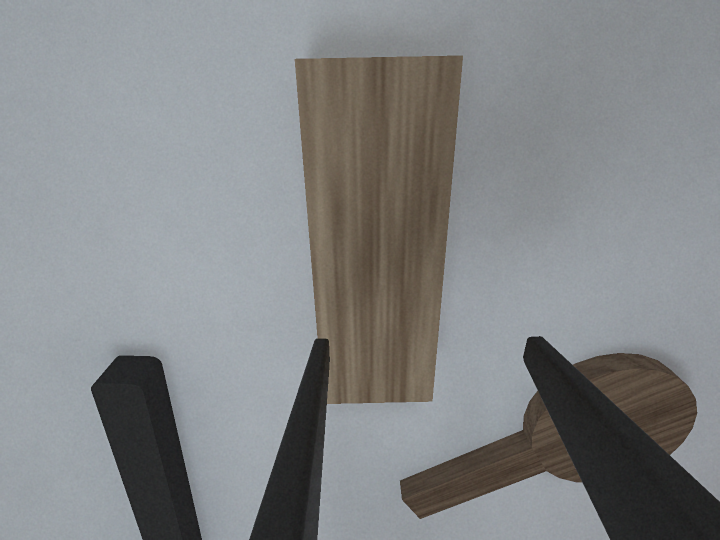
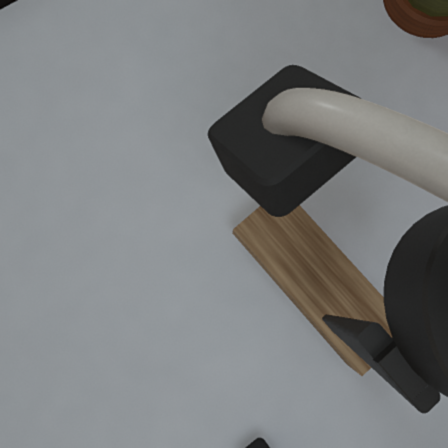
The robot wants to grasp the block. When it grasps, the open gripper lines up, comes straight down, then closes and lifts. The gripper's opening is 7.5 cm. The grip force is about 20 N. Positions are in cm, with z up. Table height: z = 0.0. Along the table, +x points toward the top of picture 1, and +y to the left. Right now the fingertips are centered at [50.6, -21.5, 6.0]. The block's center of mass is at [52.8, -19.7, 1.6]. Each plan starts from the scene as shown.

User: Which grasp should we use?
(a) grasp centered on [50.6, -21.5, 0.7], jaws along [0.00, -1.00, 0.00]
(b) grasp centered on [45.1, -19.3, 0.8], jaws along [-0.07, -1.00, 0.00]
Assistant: (b)
